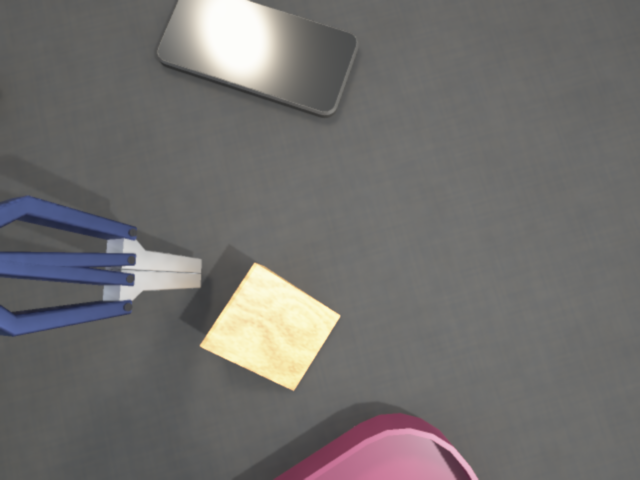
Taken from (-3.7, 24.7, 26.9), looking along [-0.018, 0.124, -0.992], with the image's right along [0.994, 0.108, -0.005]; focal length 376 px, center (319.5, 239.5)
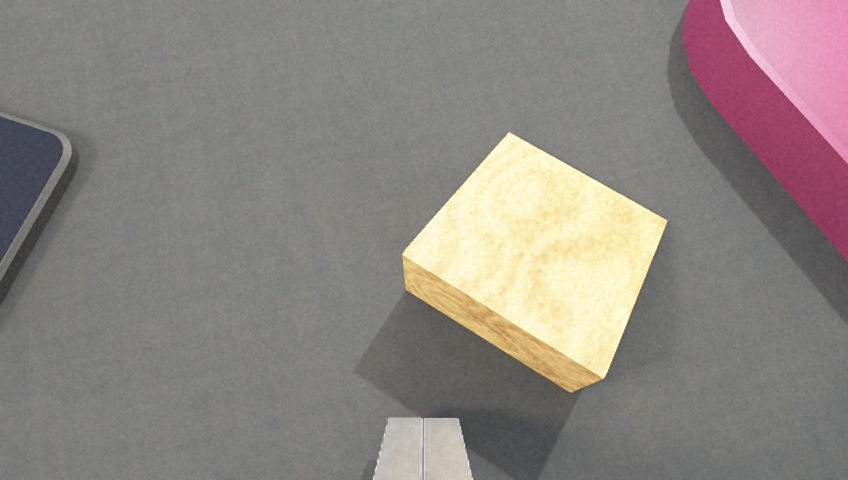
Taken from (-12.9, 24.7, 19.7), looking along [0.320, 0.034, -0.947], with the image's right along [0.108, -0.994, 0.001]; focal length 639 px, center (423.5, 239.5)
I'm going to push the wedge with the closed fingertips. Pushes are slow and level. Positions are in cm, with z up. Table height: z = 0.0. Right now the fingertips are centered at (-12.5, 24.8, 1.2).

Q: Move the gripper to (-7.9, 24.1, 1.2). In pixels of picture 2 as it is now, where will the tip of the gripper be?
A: (461, 281)

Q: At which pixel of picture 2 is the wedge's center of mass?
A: (529, 268)

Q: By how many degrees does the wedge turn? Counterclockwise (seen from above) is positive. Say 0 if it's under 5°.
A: -19
